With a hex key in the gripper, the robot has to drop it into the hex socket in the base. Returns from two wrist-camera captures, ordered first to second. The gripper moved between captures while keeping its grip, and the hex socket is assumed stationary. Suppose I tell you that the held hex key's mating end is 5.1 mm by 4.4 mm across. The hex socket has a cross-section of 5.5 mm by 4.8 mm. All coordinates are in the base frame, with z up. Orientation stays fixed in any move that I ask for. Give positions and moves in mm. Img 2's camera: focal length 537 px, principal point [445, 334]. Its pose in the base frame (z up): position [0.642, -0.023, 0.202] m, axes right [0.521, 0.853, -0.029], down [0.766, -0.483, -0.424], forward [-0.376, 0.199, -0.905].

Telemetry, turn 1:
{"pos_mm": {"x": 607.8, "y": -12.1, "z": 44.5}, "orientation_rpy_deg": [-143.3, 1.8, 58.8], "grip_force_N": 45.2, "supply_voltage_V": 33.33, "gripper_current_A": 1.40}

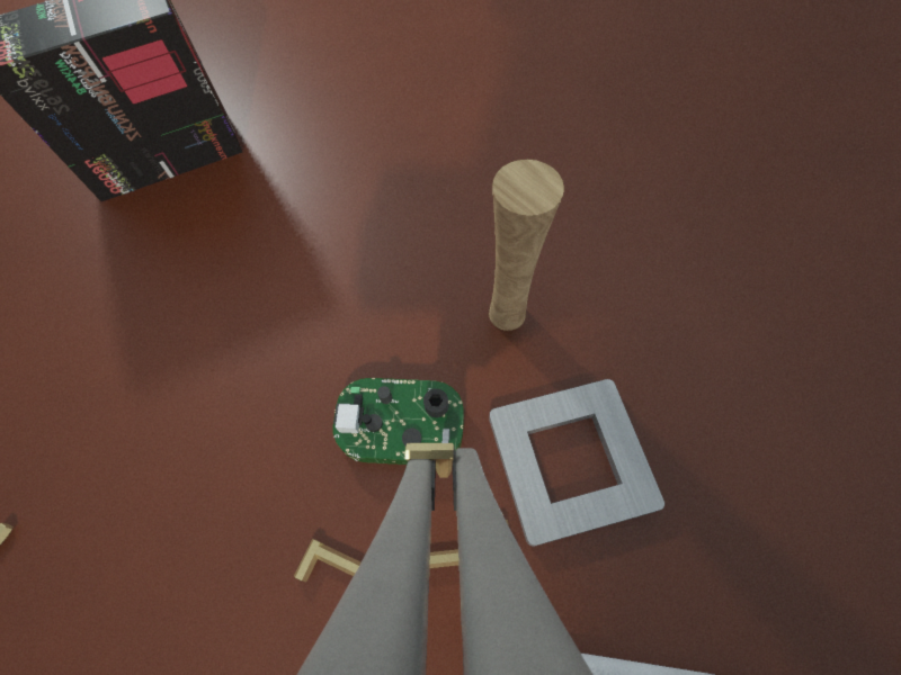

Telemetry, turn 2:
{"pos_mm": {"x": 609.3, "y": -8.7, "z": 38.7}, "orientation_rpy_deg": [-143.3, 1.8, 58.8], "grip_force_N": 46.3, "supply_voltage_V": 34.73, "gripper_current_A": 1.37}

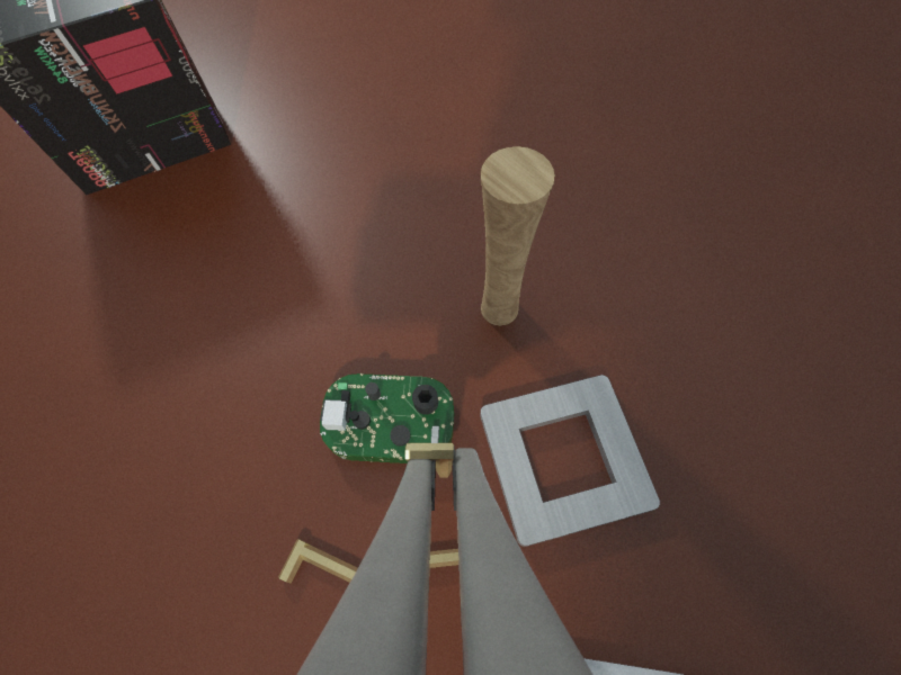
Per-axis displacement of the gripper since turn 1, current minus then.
{"x": 1.5, "y": 3.4, "z": -5.8}
